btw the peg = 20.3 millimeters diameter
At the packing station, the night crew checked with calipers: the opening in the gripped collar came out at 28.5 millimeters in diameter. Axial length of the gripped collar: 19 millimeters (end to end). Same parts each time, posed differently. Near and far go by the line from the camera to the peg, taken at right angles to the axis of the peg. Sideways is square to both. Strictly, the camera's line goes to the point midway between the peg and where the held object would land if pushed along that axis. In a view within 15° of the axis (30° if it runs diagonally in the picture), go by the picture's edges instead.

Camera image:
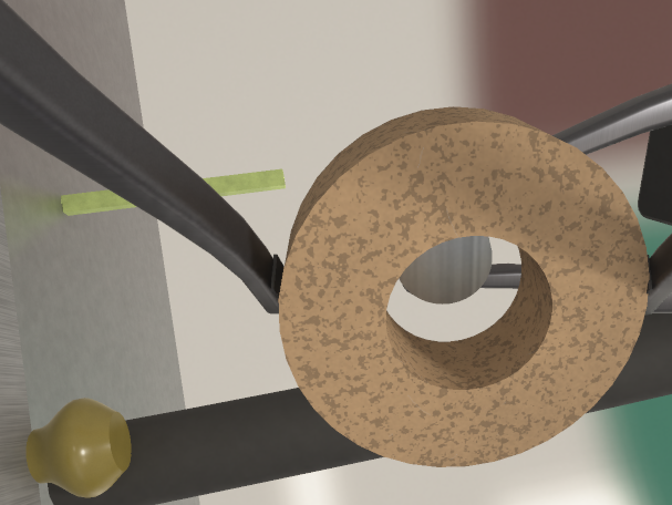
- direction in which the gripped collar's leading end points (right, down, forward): [-0.15, -0.44, 0.89]

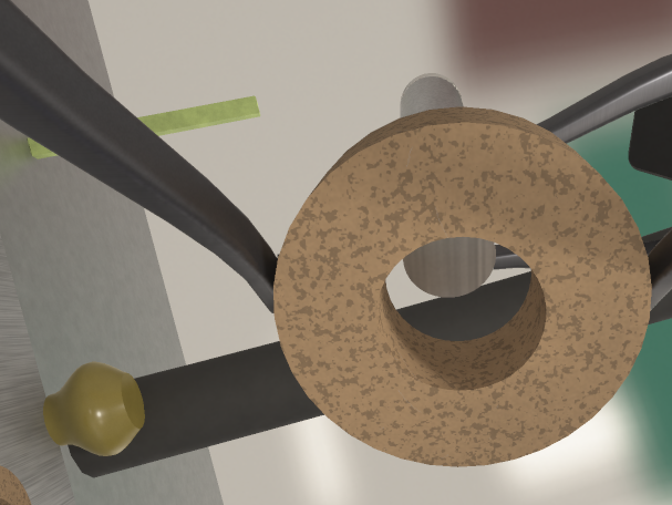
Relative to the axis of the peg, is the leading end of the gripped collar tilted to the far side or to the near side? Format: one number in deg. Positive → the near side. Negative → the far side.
-8
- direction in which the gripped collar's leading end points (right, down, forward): [0.02, -0.45, 0.89]

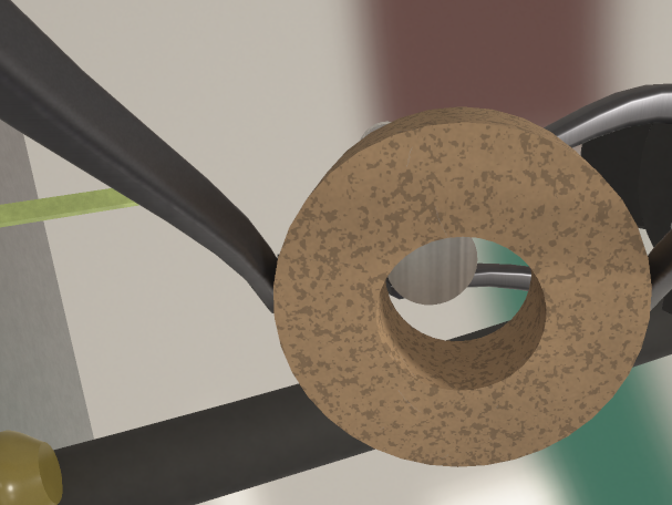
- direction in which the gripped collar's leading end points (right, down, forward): [0.02, -0.45, 0.89]

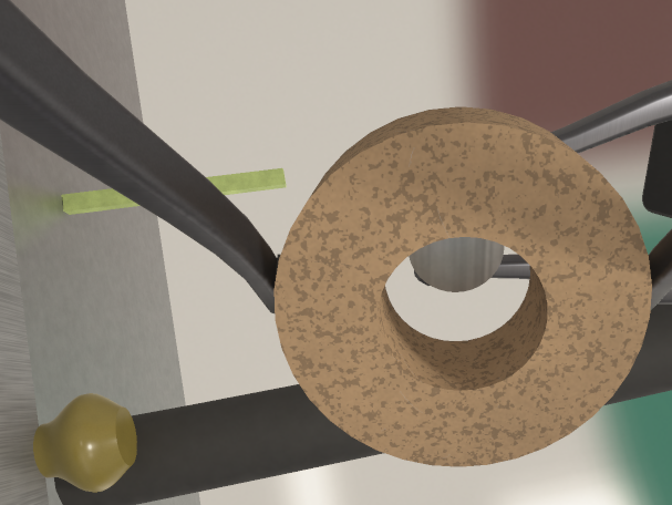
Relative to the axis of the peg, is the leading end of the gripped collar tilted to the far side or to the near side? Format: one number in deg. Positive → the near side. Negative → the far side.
0
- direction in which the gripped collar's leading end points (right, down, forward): [-0.01, -0.45, 0.89]

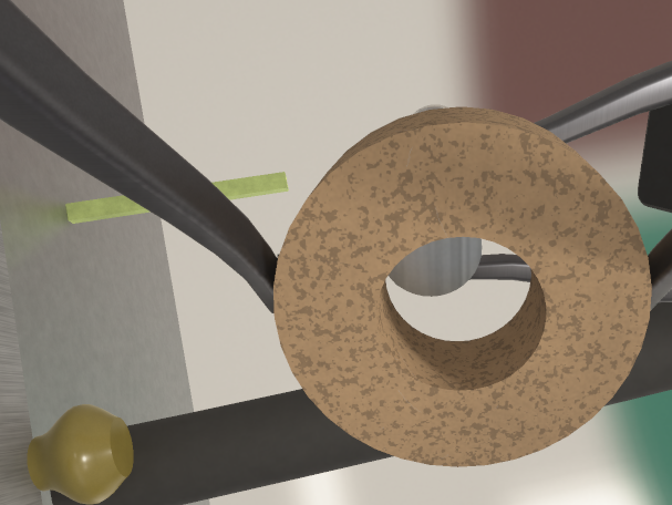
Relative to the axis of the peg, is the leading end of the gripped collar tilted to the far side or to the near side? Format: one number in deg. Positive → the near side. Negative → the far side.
0
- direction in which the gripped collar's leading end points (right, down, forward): [0.02, -0.45, 0.89]

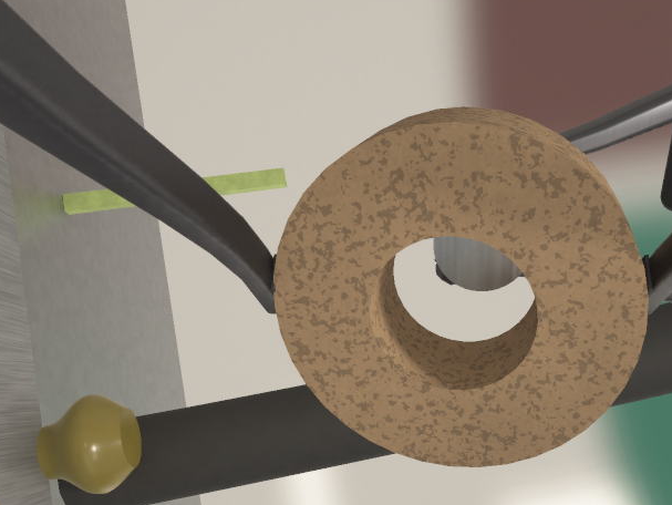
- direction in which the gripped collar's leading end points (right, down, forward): [0.17, -0.44, 0.88]

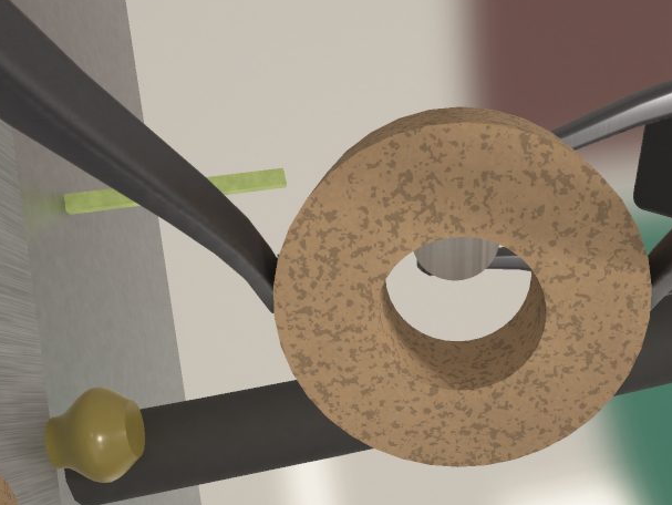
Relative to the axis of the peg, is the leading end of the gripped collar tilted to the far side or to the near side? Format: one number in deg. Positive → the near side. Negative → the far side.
0
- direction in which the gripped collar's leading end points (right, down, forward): [0.02, -0.45, 0.89]

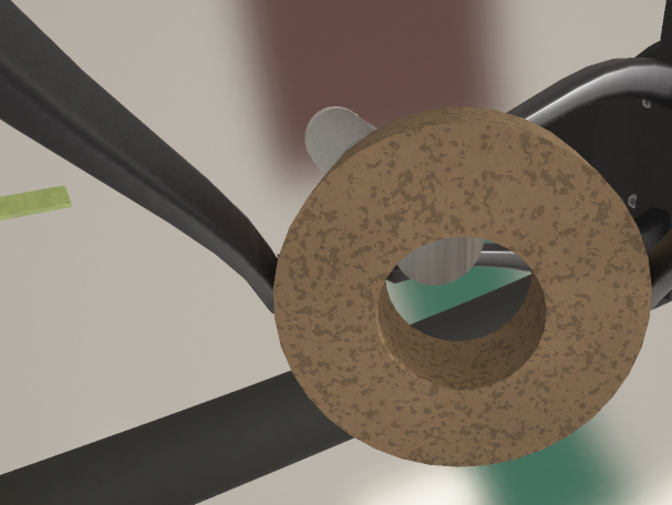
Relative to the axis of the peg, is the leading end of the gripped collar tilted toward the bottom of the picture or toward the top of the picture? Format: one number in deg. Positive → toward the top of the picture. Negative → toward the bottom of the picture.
0
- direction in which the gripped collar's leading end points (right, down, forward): [0.02, -0.45, 0.89]
